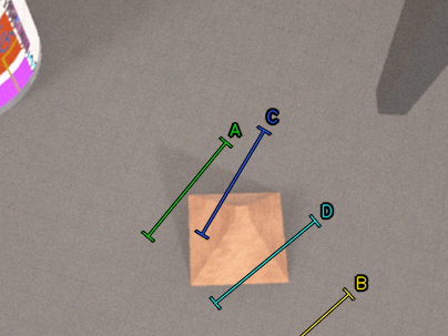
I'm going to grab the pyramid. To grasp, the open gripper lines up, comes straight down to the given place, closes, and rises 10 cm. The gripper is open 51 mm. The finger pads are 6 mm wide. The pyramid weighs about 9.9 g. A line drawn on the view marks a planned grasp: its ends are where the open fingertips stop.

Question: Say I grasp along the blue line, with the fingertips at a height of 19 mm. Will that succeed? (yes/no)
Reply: no
